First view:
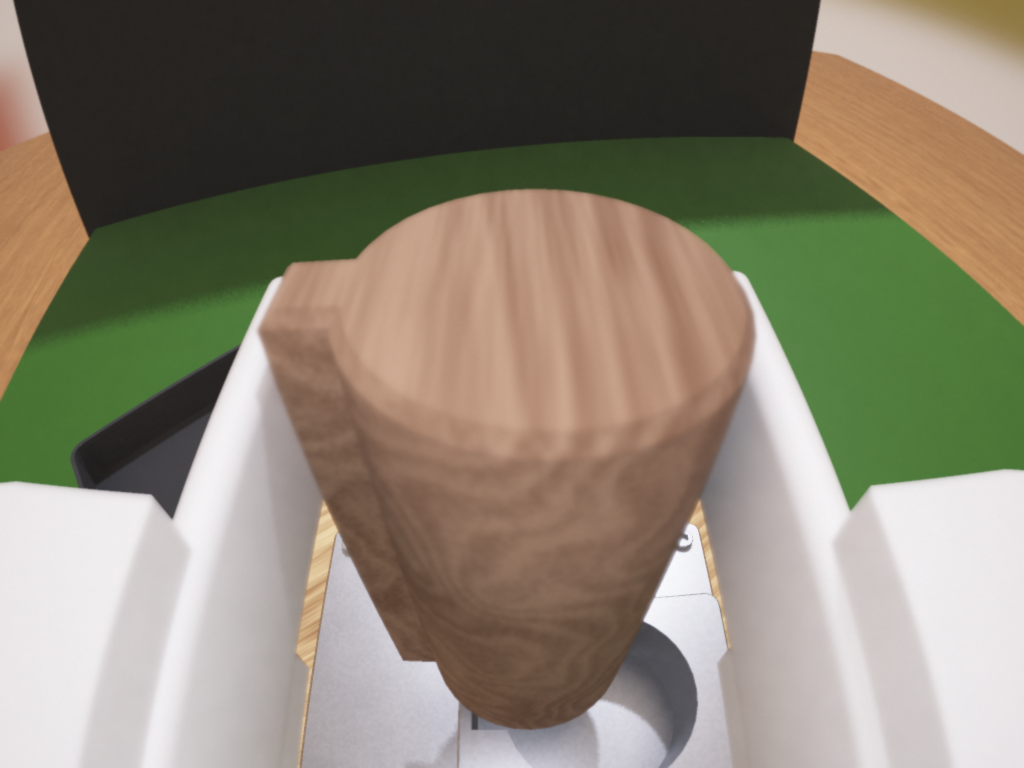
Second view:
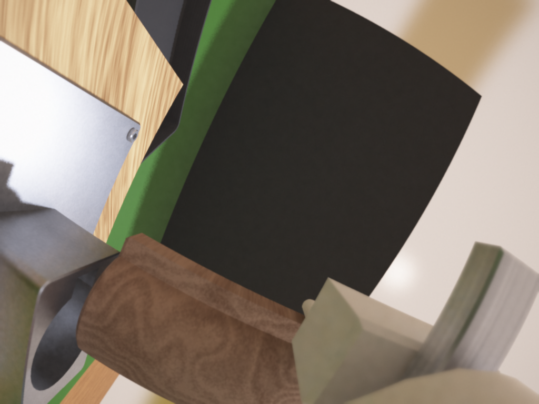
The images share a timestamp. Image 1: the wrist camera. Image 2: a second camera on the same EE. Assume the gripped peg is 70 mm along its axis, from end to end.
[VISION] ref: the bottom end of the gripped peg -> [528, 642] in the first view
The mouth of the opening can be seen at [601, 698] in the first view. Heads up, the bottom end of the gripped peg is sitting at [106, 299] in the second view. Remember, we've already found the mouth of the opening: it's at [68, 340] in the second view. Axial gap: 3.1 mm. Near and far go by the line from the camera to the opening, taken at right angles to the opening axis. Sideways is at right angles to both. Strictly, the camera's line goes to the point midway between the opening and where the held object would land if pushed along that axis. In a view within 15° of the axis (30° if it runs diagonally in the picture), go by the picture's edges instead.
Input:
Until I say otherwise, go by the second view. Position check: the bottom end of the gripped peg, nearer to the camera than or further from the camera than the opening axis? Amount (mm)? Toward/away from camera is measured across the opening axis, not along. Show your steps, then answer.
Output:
The second view: leading end at [106, 299], opening at [68, 340]
The first view: leading end at [528, 642], opening at [601, 698]
Let g be the gap along the axis, d the offset away from the second view's camera, and s the offset downward in the second view
s ≈ -15.3 mm
In the second view it looks 2.7 mm out along the axis: 0.95 g + 0.31 d + 0.03 s = 2.7
In the first view it looks 3.1 mm out along the axis: 0.28 g + 0.95 d - 0.1 s = 3.1
Solving: g = 3.1 mm, d = 0.7 mm
Answer: further, 0.7 mm
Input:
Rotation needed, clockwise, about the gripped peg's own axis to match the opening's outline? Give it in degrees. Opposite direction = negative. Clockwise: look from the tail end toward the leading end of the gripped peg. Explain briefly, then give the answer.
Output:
Across its leading end, its midline runs from [90, 345] to [127, 245]
Matched to the opening, that would run from [90, 345] to [127, 245]
So it's rolled about 0°
Answer: 0
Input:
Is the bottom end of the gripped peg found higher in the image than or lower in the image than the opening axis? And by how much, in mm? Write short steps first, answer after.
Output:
Leading end at [106, 299], opening at [68, 340]
Gap along the axis ≈ 3.1 mm
Pushed straight in, it lands at [96, 293]
Its miss has a component of 55.2 px toward the top of the picture
Scale that way ≈ 3.61 px/mm
Offset = 55.2 / 3.61 = 15.3 mm
Answer: higher, 15.3 mm
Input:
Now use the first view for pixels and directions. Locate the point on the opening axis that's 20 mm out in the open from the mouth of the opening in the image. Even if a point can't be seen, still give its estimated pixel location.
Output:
[621, 661]
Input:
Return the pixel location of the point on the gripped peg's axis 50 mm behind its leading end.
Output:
[537, 457]
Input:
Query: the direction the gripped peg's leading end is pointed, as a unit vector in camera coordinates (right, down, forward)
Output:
[0.01, 0.71, 0.70]
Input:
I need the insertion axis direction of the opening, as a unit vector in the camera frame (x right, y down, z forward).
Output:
[0.01, 0.71, 0.70]
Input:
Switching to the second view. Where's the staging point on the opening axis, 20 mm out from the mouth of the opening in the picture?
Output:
[134, 381]
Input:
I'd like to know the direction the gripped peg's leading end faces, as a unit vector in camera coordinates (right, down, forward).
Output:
[-0.89, -0.46, -0.03]
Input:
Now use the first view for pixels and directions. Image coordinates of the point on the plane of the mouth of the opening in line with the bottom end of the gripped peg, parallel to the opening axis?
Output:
[528, 648]
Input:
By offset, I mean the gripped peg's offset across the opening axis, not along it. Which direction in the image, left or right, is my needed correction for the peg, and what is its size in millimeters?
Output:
Right, 14.1 mm
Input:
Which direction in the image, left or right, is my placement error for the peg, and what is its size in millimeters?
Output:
Left, 14.1 mm
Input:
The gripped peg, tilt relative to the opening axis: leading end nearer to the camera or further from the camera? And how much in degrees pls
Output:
0°
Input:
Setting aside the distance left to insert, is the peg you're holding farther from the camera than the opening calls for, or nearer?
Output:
Farther
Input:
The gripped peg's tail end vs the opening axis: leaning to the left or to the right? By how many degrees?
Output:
0°
